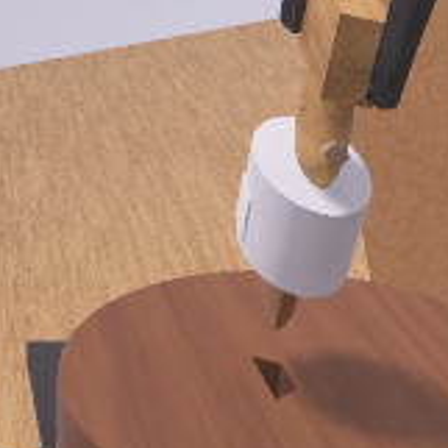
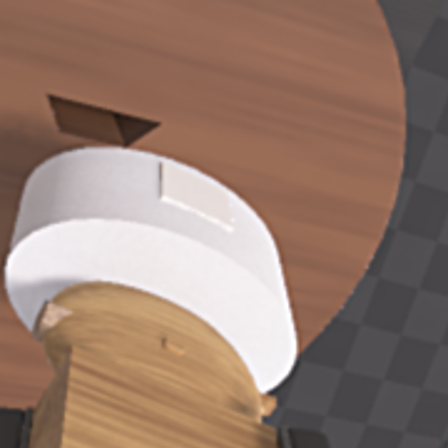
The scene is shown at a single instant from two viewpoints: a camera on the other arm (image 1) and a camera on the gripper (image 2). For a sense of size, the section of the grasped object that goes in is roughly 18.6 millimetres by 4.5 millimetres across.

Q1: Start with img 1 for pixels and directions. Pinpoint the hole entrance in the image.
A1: [275, 376]
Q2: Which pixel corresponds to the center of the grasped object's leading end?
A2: [275, 316]
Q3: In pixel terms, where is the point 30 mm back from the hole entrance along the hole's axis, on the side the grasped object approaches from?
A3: [291, 264]
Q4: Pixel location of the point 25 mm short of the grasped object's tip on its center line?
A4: [295, 232]
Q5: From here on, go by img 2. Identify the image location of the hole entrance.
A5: [99, 124]
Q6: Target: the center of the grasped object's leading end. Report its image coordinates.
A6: [152, 172]
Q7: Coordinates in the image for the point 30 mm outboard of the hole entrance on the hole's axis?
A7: [133, 215]
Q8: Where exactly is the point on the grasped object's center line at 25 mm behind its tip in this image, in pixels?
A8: [152, 246]
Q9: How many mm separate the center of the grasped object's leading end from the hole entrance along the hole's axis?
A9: 12.8 mm
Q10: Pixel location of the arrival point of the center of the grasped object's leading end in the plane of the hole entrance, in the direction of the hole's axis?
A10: [136, 136]
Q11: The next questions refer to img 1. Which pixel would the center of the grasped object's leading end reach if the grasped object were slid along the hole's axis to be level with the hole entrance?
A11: [269, 362]
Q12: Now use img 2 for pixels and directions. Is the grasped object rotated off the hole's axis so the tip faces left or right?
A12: right
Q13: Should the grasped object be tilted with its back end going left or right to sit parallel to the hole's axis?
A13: right
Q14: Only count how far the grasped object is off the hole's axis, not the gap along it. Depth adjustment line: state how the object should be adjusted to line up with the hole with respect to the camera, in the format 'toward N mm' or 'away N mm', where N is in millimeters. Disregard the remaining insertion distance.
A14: toward 5.3 mm
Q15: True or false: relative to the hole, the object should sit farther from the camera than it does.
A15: False
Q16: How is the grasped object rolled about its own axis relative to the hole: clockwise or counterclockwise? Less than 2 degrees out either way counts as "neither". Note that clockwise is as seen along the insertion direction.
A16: clockwise
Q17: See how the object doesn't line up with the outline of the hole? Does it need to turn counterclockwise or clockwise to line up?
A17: counterclockwise
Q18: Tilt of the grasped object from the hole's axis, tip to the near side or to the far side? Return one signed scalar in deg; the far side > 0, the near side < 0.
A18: 9
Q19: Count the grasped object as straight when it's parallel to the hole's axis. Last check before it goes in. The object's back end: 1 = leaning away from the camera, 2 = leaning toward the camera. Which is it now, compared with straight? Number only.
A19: 2
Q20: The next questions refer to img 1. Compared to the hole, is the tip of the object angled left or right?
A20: Left.
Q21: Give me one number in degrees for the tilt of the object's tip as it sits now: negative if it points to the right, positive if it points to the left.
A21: +5°
